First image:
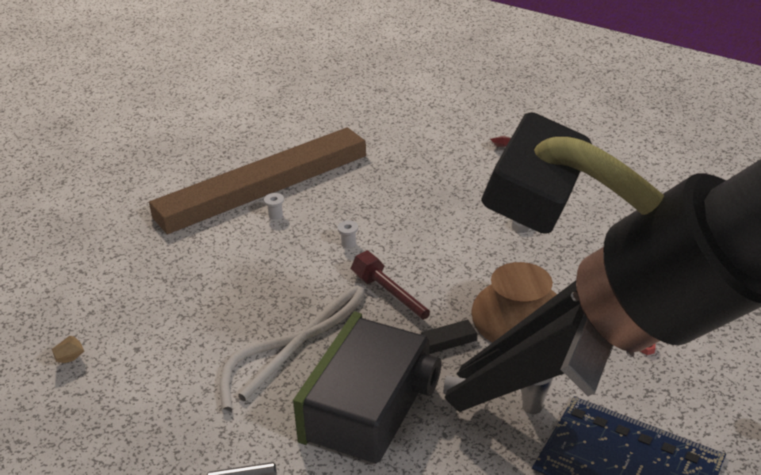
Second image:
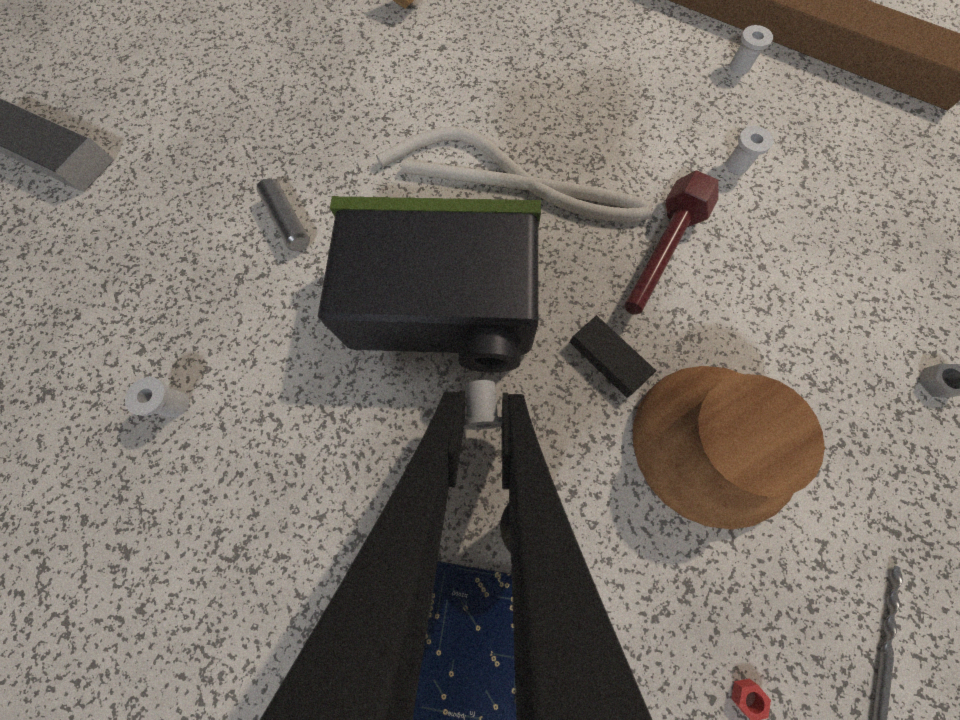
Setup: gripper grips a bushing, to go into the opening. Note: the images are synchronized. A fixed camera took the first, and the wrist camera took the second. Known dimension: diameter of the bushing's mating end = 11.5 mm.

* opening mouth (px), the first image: (434, 377)
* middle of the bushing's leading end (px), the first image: (445, 384)
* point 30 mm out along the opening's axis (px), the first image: (480, 390)
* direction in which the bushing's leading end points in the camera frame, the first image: [-0.95, -0.14, 0.27]
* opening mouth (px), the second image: (489, 363)
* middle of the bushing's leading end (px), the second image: (480, 384)
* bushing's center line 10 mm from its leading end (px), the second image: (482, 409)
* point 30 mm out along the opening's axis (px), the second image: (486, 440)
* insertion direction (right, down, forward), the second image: [0.04, -0.96, 0.29]
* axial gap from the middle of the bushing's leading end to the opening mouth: 8.6 mm
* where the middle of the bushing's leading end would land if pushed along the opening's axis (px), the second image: (481, 363)
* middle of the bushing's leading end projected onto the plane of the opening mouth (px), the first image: (432, 380)
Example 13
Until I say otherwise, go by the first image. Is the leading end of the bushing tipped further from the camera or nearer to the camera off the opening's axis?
nearer
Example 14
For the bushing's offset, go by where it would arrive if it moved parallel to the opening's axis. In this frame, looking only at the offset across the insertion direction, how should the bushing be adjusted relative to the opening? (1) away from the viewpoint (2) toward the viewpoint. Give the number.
1
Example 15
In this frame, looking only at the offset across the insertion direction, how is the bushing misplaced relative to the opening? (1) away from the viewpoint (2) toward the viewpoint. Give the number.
2
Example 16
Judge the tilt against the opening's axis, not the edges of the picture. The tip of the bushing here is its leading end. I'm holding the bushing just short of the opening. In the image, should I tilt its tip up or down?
Up
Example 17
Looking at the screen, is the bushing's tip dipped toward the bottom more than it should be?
Yes
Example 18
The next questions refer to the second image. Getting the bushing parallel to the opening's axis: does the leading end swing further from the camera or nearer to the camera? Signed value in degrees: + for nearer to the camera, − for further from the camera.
2
